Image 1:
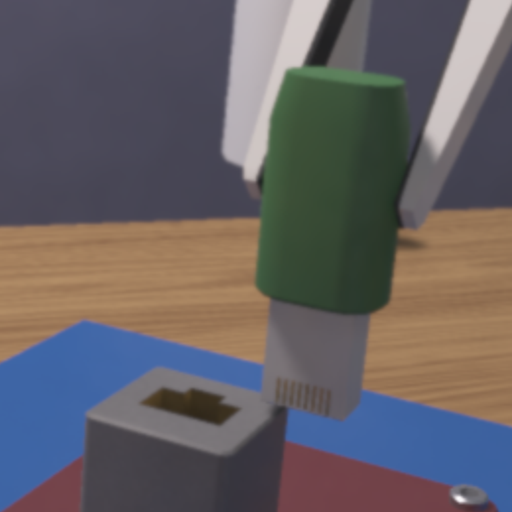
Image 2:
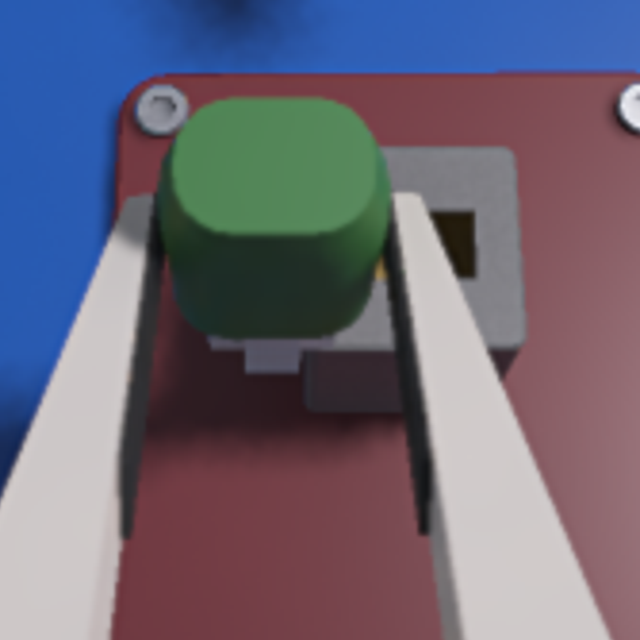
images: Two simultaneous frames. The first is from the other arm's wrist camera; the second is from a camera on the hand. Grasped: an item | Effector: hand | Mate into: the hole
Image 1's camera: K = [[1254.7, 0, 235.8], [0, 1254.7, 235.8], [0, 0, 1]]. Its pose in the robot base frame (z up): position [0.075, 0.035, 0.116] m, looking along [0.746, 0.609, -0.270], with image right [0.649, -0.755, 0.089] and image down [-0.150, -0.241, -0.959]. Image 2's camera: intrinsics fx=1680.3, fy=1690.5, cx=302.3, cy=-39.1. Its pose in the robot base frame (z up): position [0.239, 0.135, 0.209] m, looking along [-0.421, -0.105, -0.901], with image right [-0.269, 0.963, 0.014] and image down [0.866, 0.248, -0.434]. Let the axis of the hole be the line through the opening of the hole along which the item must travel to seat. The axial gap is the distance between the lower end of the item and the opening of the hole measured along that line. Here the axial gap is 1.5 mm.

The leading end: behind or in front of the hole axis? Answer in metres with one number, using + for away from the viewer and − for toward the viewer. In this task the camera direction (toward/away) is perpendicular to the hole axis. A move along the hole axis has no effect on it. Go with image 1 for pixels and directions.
+0.0015
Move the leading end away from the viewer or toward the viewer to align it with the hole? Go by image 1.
Toward
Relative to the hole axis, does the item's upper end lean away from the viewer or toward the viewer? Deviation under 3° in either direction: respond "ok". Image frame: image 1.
ok
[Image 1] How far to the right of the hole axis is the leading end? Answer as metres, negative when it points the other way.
+0.0157
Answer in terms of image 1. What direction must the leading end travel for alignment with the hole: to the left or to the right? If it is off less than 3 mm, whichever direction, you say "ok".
Left
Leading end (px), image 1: (310,403)
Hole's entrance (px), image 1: (190,406)
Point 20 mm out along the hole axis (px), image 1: (202,260)
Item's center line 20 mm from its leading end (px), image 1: (325,258)
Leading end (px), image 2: (271,314)
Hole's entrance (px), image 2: (415,244)
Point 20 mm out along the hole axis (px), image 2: (432,179)
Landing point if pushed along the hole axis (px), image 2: (271,318)
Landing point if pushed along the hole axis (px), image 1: (309,413)
